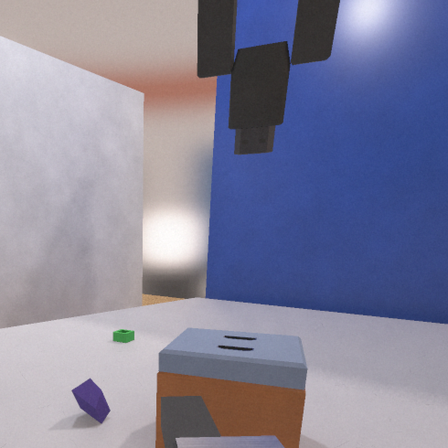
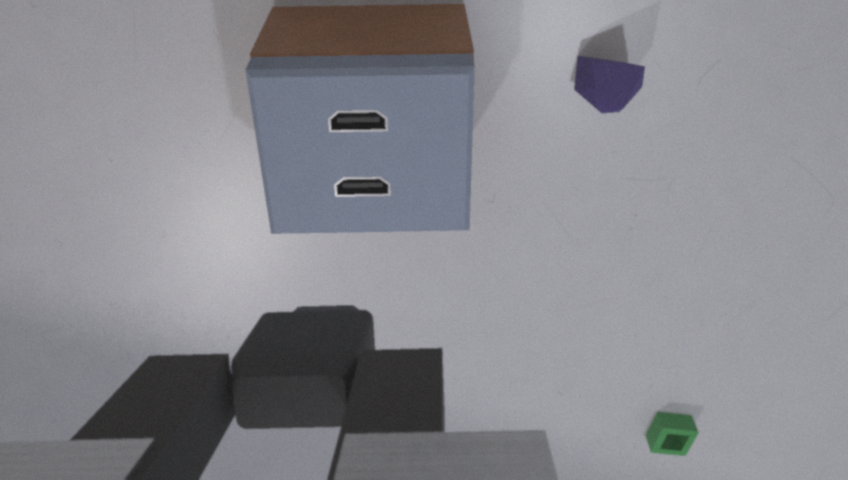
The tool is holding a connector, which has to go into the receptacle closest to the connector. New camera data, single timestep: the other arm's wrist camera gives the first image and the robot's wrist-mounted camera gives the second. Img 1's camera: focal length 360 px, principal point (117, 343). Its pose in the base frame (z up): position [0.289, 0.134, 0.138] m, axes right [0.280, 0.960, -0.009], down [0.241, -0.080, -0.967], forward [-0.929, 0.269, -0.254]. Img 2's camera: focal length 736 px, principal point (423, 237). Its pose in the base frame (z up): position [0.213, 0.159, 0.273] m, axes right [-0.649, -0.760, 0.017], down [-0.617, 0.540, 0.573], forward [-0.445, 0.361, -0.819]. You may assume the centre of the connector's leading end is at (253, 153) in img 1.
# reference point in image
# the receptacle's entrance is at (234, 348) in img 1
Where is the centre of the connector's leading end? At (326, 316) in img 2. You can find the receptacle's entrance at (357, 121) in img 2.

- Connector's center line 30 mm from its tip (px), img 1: (261, 54)
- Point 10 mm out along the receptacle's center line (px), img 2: (355, 138)
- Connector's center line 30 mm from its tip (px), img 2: (293, 394)
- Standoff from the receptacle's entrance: 78.5 mm
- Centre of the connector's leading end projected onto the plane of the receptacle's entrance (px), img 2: (353, 121)
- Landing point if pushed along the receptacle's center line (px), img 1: (237, 348)
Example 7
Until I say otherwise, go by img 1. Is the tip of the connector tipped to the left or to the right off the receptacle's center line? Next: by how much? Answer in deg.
Left, 1°
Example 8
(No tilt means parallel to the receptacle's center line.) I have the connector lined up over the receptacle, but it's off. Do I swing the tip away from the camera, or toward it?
Toward the camera.
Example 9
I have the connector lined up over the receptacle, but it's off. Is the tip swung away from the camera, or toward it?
Away from the camera.
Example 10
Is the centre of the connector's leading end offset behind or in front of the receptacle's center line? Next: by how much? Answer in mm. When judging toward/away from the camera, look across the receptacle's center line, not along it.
In front, 0.1 mm
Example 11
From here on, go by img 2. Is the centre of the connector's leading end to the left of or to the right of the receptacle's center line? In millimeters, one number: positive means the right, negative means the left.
-1.1
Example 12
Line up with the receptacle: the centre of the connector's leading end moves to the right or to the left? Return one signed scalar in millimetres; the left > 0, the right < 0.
-1.1
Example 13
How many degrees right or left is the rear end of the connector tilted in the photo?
6° left.
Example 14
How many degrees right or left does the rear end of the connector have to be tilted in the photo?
6° right.
